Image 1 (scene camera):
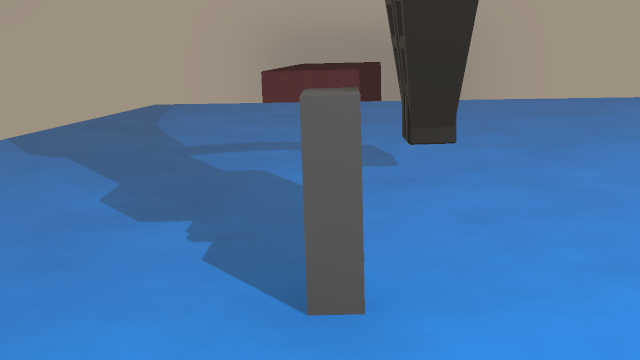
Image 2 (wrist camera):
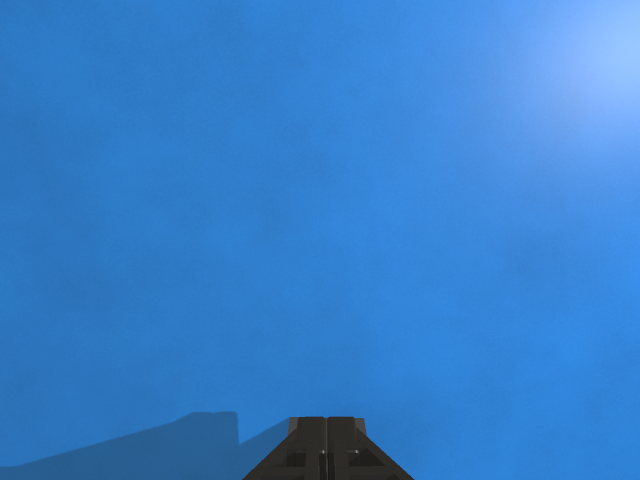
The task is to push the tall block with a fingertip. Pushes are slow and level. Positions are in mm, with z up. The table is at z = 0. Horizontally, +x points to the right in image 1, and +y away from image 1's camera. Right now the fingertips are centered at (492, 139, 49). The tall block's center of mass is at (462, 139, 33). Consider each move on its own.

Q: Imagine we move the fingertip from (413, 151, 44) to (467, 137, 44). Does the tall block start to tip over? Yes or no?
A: Yes

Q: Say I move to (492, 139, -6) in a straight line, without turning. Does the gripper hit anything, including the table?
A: Yes

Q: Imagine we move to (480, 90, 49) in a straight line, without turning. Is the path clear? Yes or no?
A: Yes

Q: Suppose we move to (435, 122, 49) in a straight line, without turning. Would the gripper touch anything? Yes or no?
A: Yes
